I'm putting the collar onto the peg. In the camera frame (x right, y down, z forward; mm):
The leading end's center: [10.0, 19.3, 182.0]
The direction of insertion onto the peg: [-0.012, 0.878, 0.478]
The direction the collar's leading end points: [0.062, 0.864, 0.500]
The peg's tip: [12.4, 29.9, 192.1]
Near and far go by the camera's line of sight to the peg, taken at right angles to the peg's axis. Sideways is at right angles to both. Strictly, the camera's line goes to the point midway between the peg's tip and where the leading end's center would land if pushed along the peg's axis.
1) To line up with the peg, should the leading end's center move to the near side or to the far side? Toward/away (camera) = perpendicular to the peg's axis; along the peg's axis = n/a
Far side
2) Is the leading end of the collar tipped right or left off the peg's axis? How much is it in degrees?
Right, 4°
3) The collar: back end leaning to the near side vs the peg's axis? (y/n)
Yes
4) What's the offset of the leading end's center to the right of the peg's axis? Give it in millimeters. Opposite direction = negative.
-2
